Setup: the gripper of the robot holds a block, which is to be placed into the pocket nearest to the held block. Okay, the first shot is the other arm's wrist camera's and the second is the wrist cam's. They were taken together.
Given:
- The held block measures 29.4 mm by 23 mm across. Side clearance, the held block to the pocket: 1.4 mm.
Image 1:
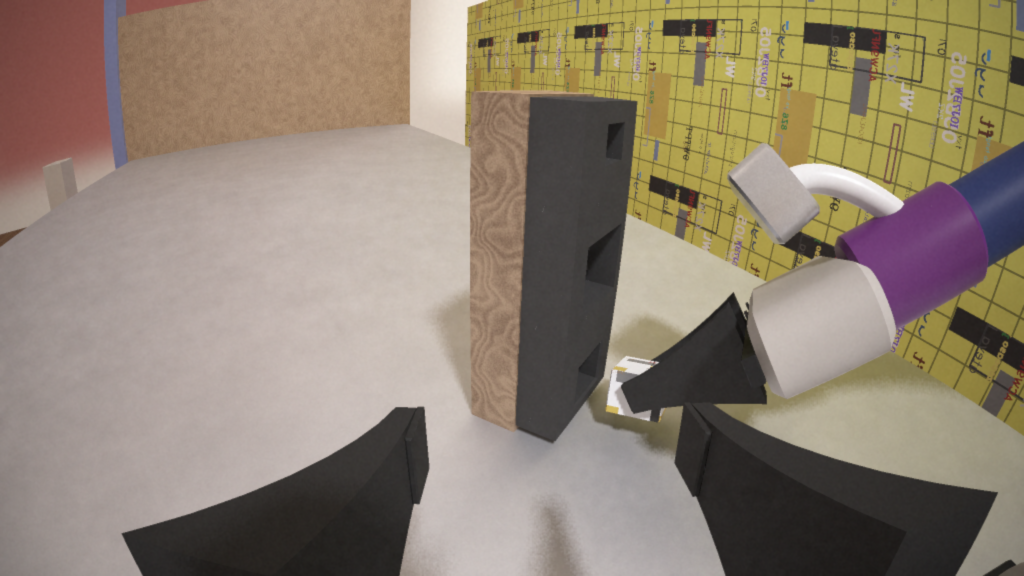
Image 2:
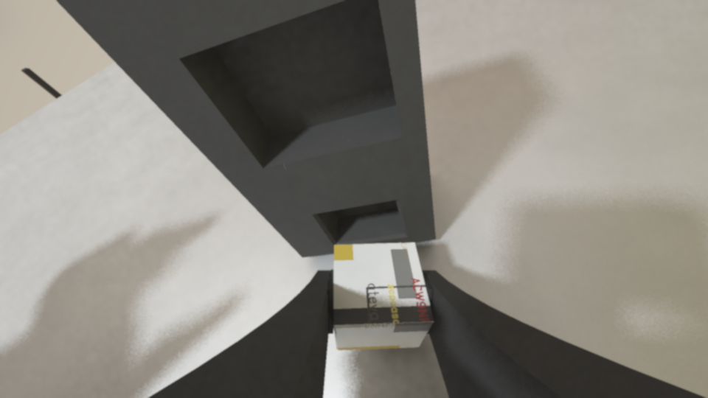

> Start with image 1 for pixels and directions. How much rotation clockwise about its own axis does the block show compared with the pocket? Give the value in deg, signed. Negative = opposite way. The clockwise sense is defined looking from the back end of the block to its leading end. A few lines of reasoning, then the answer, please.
Across its leading end, its midline runs from (612, 401) to (618, 363)
Matched to the pocket, that would run from (614, 398) to (616, 365)
So it's rolled about 16° clockwise
Final answer: 16
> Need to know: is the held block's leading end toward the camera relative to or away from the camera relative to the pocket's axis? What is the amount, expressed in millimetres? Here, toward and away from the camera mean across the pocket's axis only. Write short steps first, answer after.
Image 1: leading end at (615, 382), pocket at (589, 373)
Image 2: leading end at (372, 259), pocket at (362, 226)
Let g be the gap along the axis, d the offset away from image 1's camera, and s the offset downward in image 1
s ≈ 0.0 mm
In image 1 it looks 15.0 mm out along the axis: 0.97 g + 0.26 d = 15.0
In image 2 it looks 3.4 mm across the axis (right is positive): 0.92 d - 0.39 s = 3.4
Solving: g = 14.5 mm, d = 3.7 mm
Final answer: Away, 3.7 mm
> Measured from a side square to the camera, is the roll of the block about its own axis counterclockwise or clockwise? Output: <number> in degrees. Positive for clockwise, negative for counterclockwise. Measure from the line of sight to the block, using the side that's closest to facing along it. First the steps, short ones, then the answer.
Across its leading end, its midline runs from (612, 401) to (618, 363)
Square to the camera, that would run from (610, 402) to (619, 362)
So it's rolled about 19° counterclockwise
Final answer: -19
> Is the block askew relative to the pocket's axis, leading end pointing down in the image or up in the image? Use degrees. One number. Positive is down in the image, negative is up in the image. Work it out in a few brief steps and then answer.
Leading end at (615, 382)
10 mm back along its center line: (633, 386)
If it were straight, that would be at (632, 388)
The difference has a component of 2.0 px up in the image
At about 1.88 px/mm, that's 2.0 / 1.88 = 1.1 mm
Its back end leans asin(1.1 / 10) = 6° that way, so its leading end points down in the image
Final answer: 6
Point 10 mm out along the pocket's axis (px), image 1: (606, 379)
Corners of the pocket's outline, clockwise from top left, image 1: (602, 340), (597, 378), (574, 408), (579, 368)
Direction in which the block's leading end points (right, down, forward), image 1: [-0.89, -0.14, 0.44]
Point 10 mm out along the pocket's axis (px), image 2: (363, 247)
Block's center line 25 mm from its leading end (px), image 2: (379, 324)
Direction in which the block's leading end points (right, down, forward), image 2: [-0.04, -0.72, 0.69]
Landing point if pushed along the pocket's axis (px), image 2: (370, 227)
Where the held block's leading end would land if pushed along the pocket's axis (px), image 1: (590, 374)
